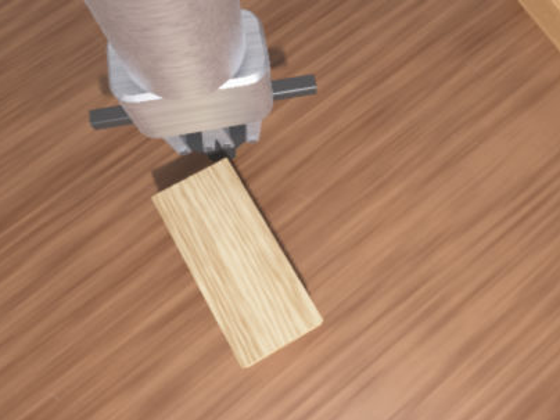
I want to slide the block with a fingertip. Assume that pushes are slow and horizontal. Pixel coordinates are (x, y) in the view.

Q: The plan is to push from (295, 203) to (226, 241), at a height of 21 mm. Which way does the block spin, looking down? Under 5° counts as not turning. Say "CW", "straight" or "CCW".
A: CCW
